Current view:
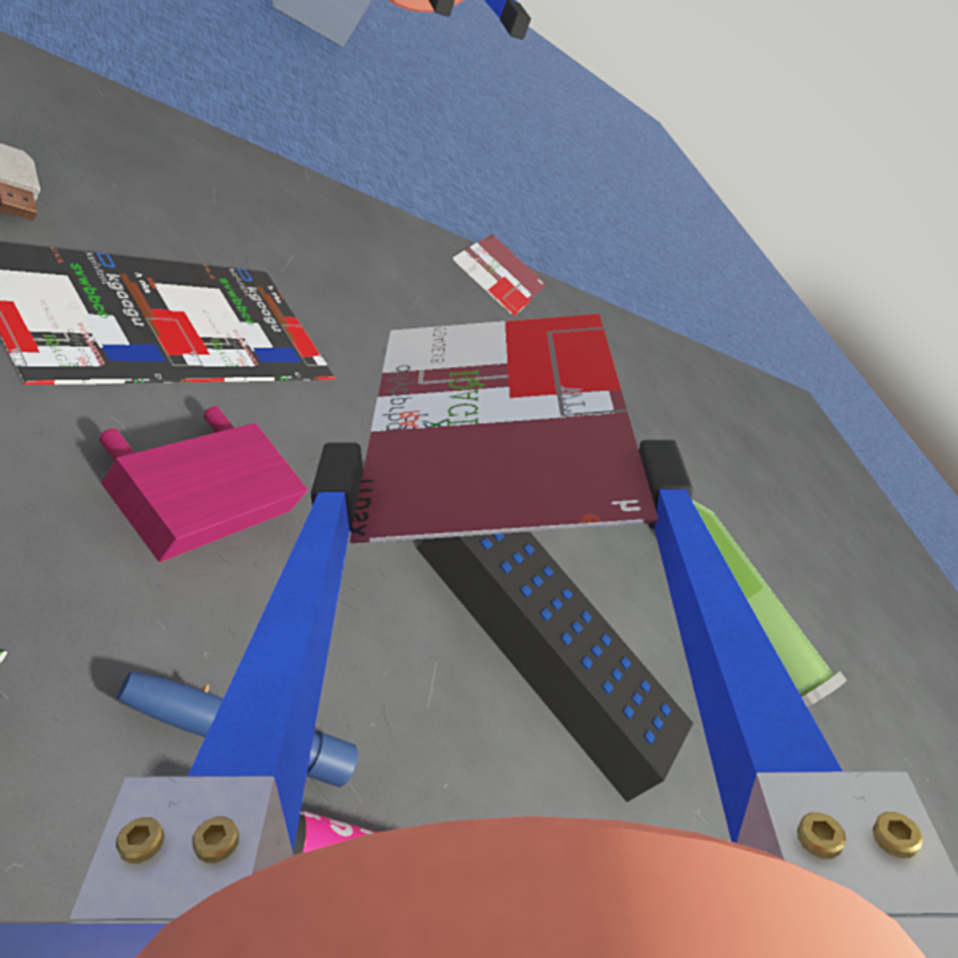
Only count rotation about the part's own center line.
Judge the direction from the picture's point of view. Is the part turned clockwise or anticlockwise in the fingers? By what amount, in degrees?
Anticlockwise, 4°
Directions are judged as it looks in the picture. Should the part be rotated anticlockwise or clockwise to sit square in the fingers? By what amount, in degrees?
Clockwise, 4°
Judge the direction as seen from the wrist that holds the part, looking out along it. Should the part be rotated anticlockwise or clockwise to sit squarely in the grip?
Clockwise
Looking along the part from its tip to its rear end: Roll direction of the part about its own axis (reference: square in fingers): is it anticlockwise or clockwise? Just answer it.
Clockwise
